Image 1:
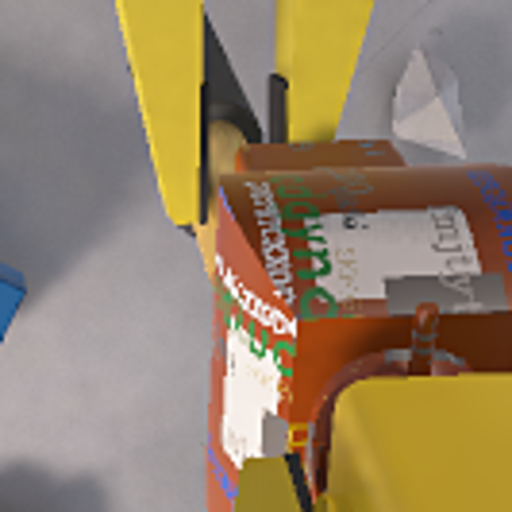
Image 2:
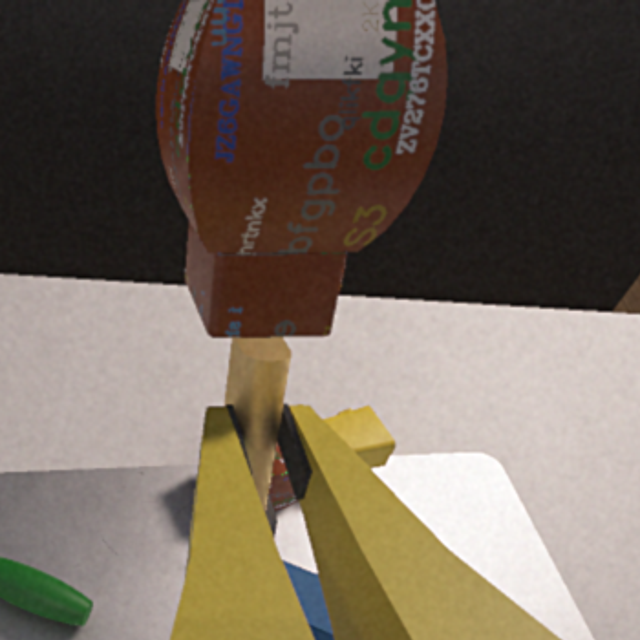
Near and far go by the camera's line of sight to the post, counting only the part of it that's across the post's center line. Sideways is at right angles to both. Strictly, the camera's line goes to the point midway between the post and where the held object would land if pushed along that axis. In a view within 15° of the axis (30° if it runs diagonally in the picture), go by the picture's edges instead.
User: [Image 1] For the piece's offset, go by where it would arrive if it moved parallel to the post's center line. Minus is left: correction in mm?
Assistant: -7 mm
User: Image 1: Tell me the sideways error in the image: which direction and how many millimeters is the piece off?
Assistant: Right, 7 mm
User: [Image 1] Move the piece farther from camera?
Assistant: Yes
